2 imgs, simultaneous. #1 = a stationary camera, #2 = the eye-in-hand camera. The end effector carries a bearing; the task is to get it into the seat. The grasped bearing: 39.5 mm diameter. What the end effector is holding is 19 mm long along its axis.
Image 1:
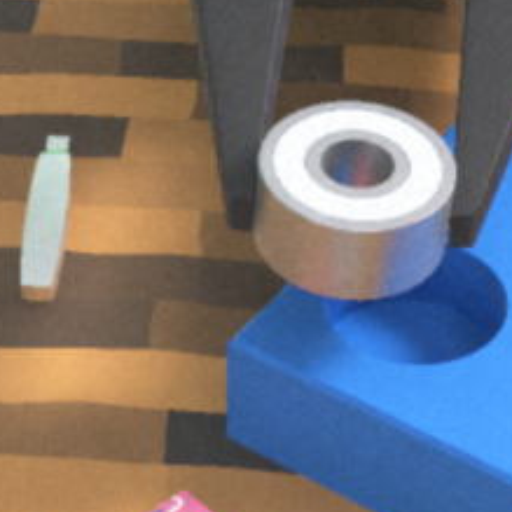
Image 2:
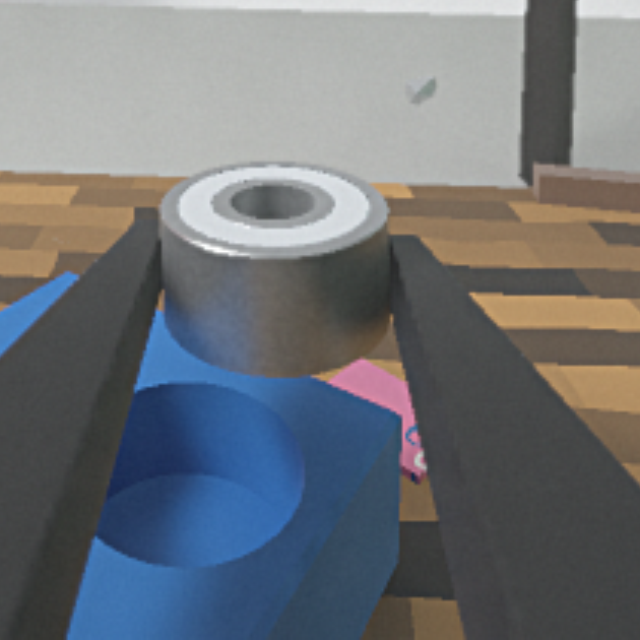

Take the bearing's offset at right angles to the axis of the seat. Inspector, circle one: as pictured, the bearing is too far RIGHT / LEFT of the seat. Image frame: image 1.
Left

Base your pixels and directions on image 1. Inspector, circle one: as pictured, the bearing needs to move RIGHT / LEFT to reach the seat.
Right

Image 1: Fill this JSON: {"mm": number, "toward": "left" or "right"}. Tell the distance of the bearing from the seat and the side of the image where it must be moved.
{"mm": 14.6, "toward": "right"}

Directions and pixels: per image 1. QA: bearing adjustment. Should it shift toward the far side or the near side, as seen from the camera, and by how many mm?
Far side, 7.0 mm

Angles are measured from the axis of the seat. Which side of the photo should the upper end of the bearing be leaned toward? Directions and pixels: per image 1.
The left.

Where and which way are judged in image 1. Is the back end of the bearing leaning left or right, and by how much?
Right, 3°

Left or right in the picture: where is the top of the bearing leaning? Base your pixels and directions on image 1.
Right
